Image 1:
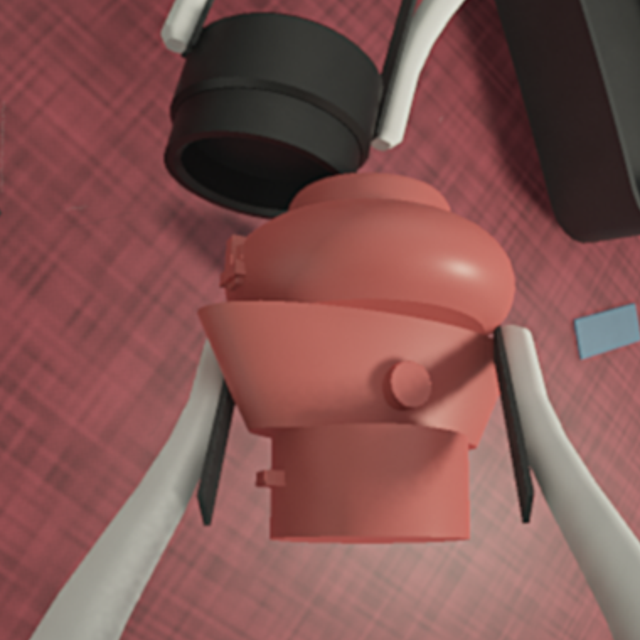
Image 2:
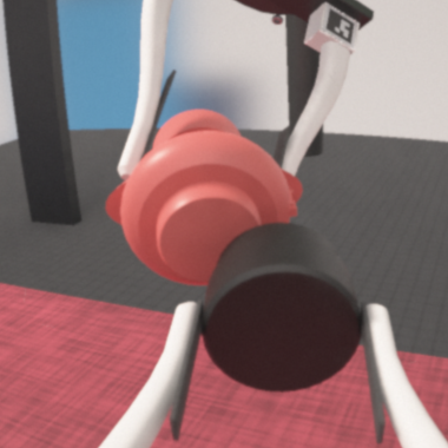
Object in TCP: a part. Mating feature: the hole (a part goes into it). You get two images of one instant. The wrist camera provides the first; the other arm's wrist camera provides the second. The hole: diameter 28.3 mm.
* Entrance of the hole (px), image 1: (256, 180)
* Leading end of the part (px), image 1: (369, 208)
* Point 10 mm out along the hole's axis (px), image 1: (243, 232)
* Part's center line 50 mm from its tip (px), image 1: (369, 505)
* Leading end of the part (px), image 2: (210, 241)
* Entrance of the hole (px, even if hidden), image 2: (279, 280)
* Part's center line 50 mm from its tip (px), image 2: (199, 158)
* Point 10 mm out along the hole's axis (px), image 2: (277, 261)
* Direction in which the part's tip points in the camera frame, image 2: [0.19, 0.62, -0.76]
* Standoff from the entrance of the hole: 2.4 mm
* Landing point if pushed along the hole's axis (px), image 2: (209, 246)
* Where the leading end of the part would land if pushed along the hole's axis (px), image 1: (371, 196)
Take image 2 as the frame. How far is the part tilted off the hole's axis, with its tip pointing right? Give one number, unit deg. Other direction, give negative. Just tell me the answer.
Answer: 9
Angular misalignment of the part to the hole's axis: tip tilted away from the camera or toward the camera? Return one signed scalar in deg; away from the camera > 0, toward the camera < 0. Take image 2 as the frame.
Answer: 5
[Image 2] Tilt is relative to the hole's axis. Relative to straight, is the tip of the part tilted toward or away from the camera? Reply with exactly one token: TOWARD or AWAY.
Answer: AWAY
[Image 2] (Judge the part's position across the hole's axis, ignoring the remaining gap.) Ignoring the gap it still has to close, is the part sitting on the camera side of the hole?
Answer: Yes
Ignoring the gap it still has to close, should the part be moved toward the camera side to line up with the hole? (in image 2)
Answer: No
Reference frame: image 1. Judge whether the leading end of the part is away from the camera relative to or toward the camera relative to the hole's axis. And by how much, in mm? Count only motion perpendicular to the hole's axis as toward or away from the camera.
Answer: Toward, 3.7 mm
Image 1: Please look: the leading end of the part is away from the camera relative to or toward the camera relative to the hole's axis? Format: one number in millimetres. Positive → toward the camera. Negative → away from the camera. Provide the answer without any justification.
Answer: 3.7
